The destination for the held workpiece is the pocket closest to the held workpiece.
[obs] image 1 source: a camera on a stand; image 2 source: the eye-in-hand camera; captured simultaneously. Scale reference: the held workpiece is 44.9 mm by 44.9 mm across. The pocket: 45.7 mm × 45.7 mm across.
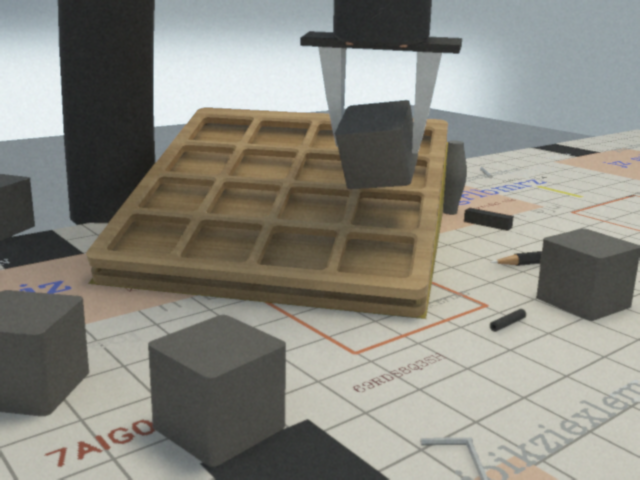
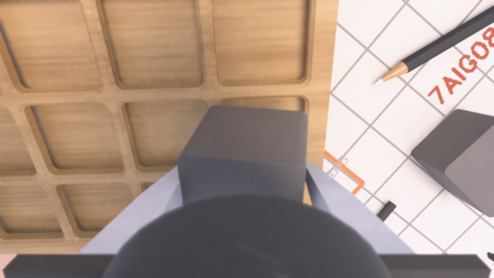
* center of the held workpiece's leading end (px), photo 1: (383, 171)
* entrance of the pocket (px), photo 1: (387, 207)
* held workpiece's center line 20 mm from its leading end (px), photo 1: (378, 145)
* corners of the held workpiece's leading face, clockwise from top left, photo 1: (358, 157), (419, 153), (410, 185), (345, 189)
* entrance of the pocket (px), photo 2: (262, 137)
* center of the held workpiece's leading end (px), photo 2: (256, 150)
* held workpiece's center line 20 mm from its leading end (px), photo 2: (249, 175)
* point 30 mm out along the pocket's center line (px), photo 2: (265, 168)
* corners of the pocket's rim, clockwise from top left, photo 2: (218, 100), (306, 98), (302, 170), (224, 172)
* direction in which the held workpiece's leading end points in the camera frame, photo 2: [0.17, -0.50, 0.85]
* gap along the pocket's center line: 25.4 mm
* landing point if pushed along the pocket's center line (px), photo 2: (255, 125)
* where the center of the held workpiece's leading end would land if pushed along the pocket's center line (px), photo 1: (382, 201)
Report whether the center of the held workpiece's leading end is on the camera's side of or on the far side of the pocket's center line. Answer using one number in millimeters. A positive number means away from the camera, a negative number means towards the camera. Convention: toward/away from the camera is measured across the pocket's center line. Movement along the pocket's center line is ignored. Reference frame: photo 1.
8.0
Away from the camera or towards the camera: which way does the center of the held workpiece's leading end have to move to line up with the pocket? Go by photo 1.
towards
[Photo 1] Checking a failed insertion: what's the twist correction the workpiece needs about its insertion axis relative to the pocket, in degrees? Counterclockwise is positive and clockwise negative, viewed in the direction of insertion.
2°
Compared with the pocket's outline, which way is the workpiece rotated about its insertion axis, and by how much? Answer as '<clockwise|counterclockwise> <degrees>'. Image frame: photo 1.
clockwise 2
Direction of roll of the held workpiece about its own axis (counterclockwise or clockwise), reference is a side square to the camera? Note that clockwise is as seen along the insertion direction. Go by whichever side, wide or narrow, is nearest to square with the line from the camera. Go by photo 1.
clockwise
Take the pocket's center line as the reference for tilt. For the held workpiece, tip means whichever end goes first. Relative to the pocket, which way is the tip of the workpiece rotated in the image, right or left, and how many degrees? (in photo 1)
Right, 10 degrees
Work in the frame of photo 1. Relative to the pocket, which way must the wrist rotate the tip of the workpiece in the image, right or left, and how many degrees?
Left, 10 degrees
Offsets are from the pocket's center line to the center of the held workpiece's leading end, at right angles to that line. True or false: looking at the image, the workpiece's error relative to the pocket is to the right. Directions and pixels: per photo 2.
False
